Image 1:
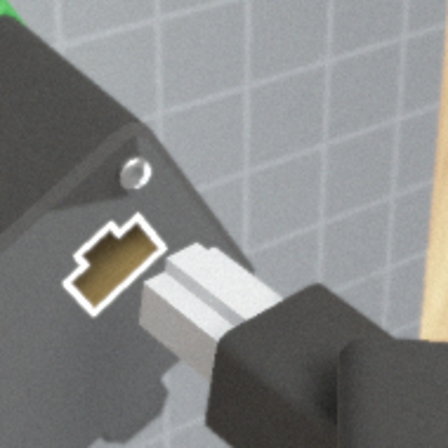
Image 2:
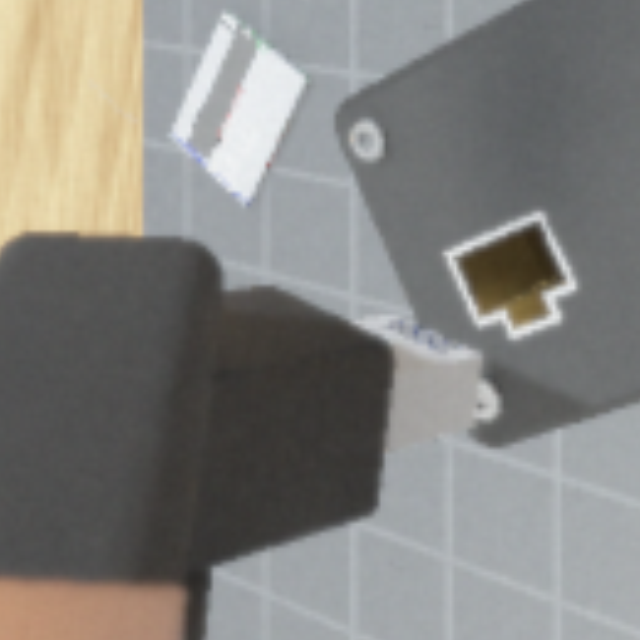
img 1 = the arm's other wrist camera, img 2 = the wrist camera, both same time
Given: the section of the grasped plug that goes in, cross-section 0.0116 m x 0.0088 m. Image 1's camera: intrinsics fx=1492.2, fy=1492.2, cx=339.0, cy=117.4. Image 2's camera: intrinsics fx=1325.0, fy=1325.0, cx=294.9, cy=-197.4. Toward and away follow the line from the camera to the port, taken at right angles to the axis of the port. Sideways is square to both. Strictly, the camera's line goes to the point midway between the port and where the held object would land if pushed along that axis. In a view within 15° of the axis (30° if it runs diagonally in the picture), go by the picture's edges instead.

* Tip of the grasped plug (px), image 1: (175, 283)
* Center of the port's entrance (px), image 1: (115, 265)
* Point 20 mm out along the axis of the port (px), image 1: (197, 344)
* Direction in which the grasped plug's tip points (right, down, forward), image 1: [-0.72, -0.47, 0.50]
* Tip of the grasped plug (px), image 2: (433, 368)
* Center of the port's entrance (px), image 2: (509, 269)
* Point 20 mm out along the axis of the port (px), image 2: (405, 329)
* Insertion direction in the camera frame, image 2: [0.60, 0.01, 0.80]
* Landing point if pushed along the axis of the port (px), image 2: (505, 322)
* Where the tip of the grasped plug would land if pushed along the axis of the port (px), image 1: (117, 229)
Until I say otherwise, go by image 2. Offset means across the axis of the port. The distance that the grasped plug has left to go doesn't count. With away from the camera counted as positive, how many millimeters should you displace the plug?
-3.7 mm
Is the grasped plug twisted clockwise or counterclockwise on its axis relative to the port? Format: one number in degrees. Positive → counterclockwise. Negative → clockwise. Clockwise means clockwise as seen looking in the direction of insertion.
-33.3
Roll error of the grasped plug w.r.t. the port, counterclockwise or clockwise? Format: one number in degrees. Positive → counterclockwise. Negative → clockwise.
-33.3
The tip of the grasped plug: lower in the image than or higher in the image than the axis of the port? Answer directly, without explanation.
Lower
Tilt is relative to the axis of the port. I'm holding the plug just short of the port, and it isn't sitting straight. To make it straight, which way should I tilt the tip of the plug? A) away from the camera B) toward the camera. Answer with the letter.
A
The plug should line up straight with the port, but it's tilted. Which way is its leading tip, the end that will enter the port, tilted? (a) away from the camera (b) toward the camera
b
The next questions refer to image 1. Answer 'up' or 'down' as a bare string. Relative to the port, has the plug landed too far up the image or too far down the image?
up
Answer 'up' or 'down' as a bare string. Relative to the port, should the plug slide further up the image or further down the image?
down
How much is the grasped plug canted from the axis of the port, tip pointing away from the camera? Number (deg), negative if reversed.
-12.2
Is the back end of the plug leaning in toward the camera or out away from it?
away
